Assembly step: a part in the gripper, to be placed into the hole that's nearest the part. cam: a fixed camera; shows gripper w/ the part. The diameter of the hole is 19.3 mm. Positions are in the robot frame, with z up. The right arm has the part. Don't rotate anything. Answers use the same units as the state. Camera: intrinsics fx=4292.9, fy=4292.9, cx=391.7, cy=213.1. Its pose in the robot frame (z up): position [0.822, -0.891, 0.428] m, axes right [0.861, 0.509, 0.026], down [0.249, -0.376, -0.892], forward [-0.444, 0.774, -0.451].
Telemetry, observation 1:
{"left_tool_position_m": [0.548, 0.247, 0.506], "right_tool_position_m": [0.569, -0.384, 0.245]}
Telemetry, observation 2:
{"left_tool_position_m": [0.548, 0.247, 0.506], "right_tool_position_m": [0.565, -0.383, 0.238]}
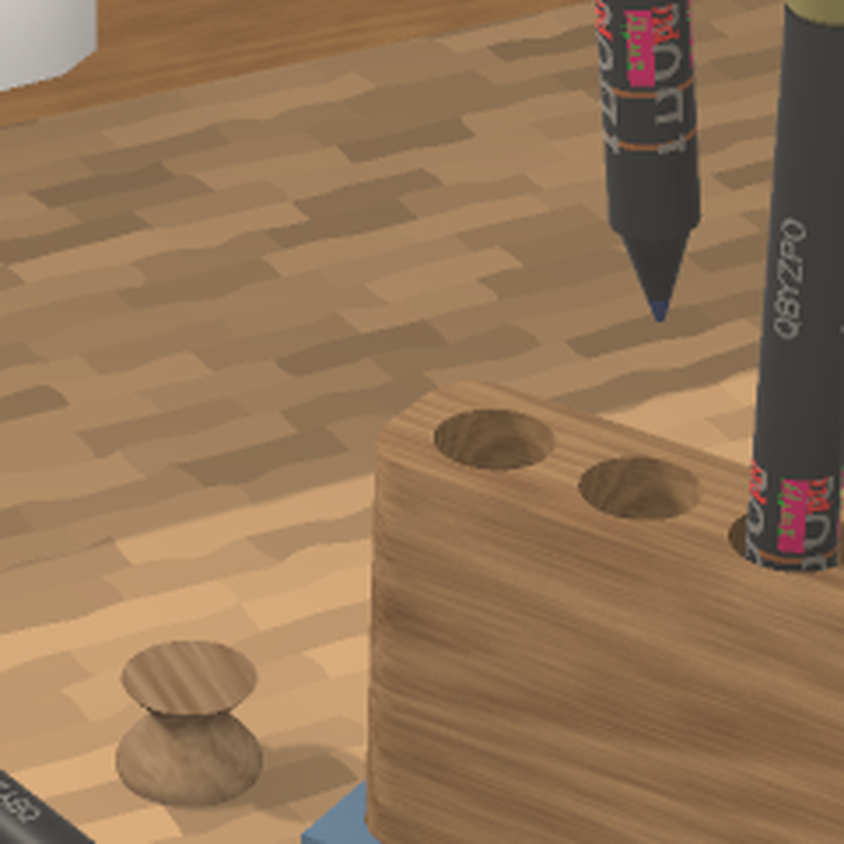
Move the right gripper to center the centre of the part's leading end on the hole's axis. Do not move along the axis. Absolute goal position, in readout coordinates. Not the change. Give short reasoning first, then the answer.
Now at [0.565, -0.383, 0.238]
Move by [0.001, -0.005, 0.000]
x: 0.565 + 0.001 = 0.566
y: -0.383 - 0.005 = -0.388
z: 0.238 + 0.000 = 0.238
Answer: [0.566, -0.388, 0.238]
